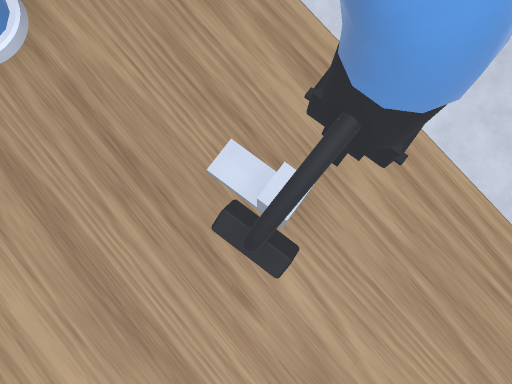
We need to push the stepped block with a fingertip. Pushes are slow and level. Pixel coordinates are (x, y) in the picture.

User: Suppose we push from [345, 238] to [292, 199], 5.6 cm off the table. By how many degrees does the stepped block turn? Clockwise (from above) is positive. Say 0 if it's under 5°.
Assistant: 0
